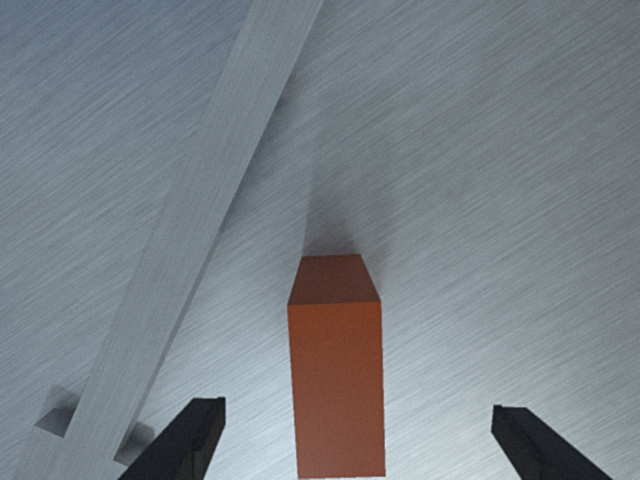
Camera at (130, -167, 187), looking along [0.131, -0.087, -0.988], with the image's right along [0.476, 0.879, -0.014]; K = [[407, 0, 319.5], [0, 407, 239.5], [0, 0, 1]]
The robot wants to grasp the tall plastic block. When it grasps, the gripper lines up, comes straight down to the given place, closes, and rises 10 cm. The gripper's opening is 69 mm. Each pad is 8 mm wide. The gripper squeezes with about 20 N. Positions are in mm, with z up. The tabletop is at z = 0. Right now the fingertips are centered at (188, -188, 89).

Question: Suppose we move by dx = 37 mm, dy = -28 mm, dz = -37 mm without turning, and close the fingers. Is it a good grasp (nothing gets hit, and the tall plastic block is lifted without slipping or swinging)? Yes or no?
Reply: No
